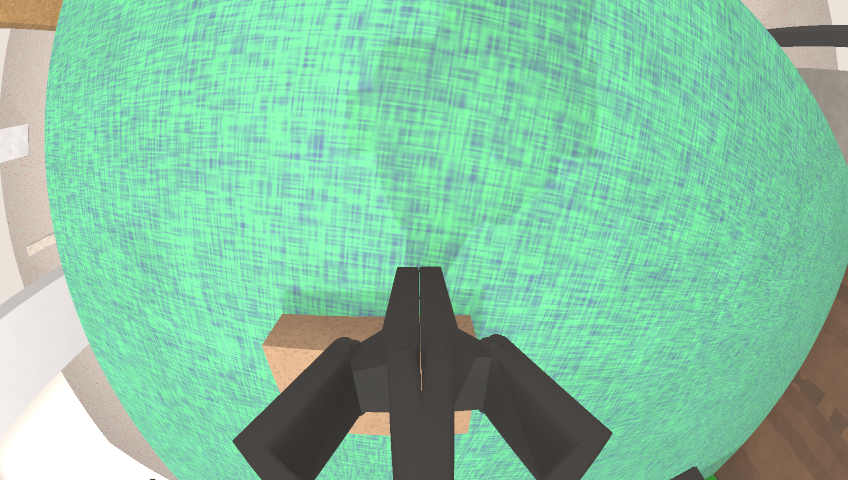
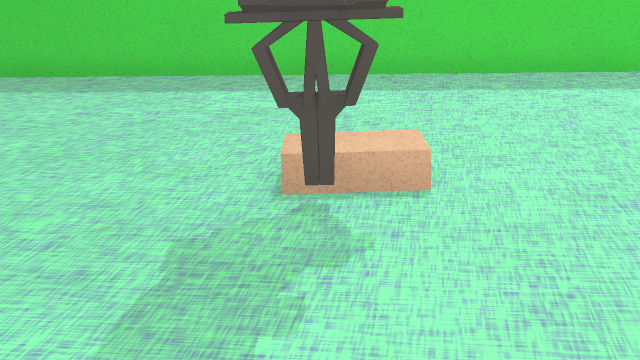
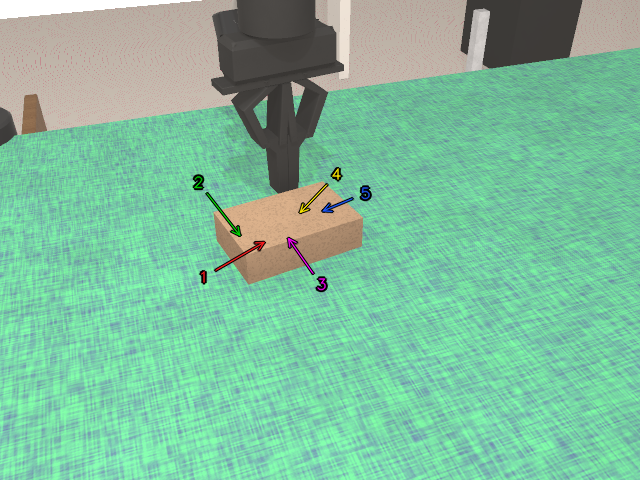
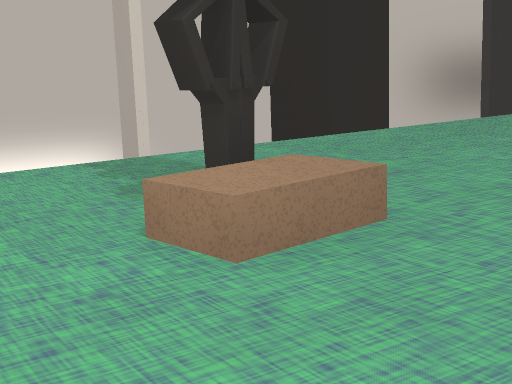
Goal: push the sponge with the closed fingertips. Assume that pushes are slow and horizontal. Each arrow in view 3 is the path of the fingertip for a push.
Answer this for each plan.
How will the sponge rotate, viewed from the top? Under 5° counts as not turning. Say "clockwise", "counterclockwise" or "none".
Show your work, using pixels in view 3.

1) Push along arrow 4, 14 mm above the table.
Center of mass: [288, 229]
Path: [326, 184] to [300, 212]
Looking along the push, its line passes 4 mm right of the center of mass.
The fingertip meets that side 55° from head-on, so it slides along it, and the force ends up left of the center of mass.
That turns it clockwise.
Answer: clockwise
